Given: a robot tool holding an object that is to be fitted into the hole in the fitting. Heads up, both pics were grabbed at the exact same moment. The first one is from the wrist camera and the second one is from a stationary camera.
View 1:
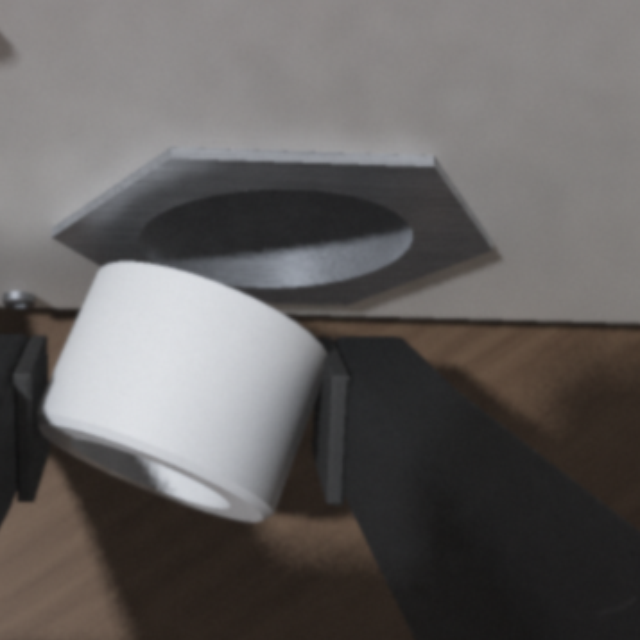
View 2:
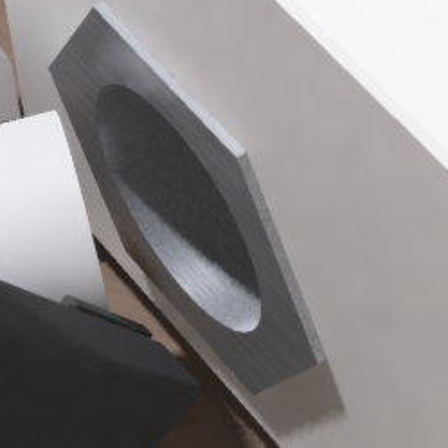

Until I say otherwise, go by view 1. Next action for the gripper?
Swing the object's tail end 21° to the right, pivoting on its leading end. Shift the object 7 mm to the right and 5 mm nearer to the camera. Then push it straight in.
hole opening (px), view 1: (274, 243)
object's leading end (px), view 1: (211, 321)
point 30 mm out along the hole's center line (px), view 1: (278, 513)
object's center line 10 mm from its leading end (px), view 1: (179, 401)
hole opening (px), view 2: (176, 208)
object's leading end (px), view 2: (86, 237)
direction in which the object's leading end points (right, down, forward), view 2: [0.94, -0.23, 0.24]
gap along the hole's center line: 8 mm
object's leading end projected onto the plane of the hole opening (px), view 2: (144, 202)
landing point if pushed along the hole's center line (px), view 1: (211, 259)
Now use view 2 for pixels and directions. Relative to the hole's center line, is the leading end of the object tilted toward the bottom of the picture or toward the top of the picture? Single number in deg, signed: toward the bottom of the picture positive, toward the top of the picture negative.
+17
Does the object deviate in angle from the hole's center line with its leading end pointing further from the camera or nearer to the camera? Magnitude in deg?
13° nearer
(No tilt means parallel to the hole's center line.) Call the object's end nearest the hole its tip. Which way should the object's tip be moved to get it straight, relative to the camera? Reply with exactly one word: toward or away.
away
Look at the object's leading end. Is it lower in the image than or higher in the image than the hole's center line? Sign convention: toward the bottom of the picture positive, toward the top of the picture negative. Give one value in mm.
-2
